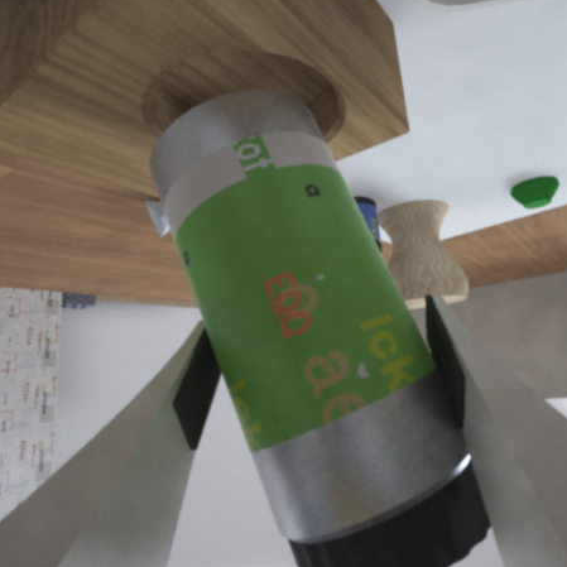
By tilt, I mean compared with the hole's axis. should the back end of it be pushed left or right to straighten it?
left
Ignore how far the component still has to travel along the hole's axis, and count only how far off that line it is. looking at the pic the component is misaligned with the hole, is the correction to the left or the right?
to the right
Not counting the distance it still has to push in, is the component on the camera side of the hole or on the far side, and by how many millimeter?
On the camera side, 3.1 mm.
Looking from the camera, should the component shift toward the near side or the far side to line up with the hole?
Far side
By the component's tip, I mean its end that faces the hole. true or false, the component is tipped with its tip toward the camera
false
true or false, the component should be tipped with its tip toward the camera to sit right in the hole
true
